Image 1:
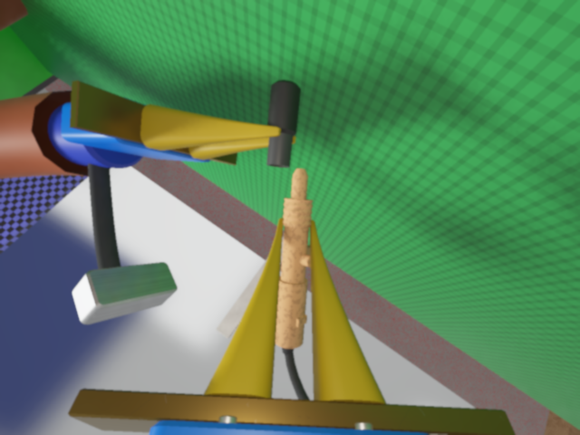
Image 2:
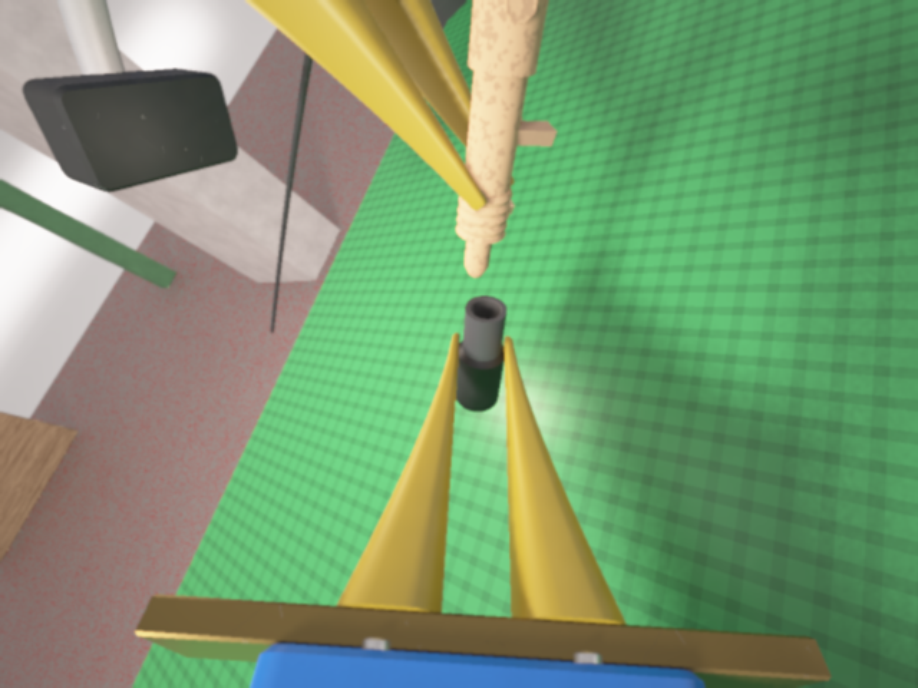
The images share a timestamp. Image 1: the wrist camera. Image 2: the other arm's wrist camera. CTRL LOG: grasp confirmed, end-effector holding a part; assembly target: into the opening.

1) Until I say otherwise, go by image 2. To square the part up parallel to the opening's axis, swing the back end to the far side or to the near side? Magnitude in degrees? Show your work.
Tip at [475, 273]
50 mm back along its center line: [500, 84]
If it were straight, that would be at [490, 84]
The difference has a component of 1.2 px to the far side
At about 1.27 px/mm, that's 1.2 / 1.27 = 0.9 mm
Its back end leans asin(0.9 / 50) = 1° that way, so its tip points to the near side
So: 1 degree to the near side

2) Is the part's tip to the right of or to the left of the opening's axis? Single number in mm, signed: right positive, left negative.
-4.0

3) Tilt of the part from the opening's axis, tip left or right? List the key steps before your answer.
Tip at [475, 273]
50 mm back along its center line: [500, 84]
If it were straight, that would be at [490, 84]
The difference has a component of 9.4 px right
At about 4.58 px/mm, that's 9.4 / 4.58 = 2.1 mm
Its back end leans asin(2.1 / 50) = 2° that way, so its tip points left
So: left

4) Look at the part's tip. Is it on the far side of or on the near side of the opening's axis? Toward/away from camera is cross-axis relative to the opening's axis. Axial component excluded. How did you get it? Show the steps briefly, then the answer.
Image 2: tip at [475, 273], opening at [486, 308]
Image 1: tip at [300, 168], opening at [278, 166]
Let g be the gap along the axis, d the offset away from image 2's camera, and s the offset to the right in image 2
s ≈ -4.0 mm
In image 2 it looks 10.1 mm out along the axis: 0.77 g + 0.64 d + 0.01 s = 10.1
In image 1 it looks 0.2 mm out along the axis: 0.99 g - 0.05 d + 0.1 s = 0.2
Solving: g = 1.3 mm, d = 14.2 mm
So: far side
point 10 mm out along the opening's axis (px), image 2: [489, 279]
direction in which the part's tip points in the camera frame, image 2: [-0.08, 0.72, 0.69]
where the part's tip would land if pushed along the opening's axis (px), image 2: [475, 276]
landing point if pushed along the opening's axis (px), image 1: [301, 166]

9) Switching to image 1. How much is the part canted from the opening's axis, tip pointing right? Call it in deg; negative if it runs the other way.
-2
